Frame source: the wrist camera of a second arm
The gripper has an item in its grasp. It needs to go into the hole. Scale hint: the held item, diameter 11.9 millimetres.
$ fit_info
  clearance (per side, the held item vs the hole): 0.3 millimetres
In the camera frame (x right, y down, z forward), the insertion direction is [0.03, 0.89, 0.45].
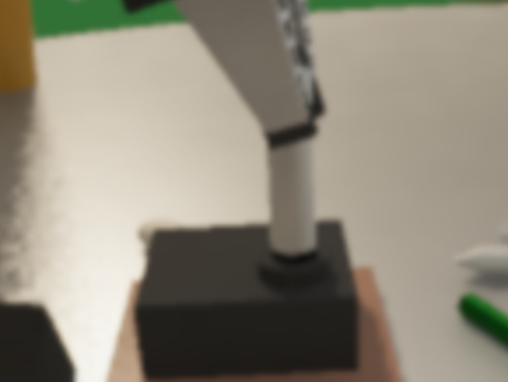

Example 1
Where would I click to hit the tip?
(293, 243)
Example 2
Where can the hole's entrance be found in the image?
(293, 254)
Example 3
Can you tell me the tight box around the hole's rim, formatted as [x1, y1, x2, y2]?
[270, 244, 317, 264]
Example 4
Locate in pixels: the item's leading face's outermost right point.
(315, 243)
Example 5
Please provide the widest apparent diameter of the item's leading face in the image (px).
45 px
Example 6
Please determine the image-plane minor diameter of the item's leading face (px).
18 px
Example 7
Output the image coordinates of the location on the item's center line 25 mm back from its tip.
(290, 153)
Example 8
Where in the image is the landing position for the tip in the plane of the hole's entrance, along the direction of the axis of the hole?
(293, 254)
